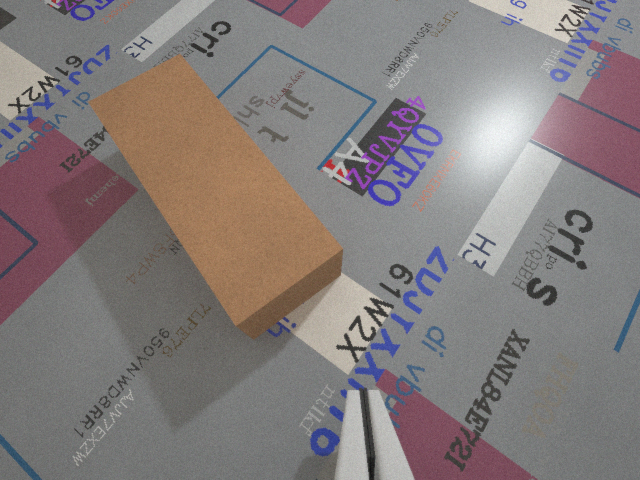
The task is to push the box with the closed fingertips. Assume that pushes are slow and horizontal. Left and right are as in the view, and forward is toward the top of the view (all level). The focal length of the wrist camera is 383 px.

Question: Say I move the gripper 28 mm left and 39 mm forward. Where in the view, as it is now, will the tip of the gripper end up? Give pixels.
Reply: (277, 279)

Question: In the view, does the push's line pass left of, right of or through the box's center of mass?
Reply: Through it

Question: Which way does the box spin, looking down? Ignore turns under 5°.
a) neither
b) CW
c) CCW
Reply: a
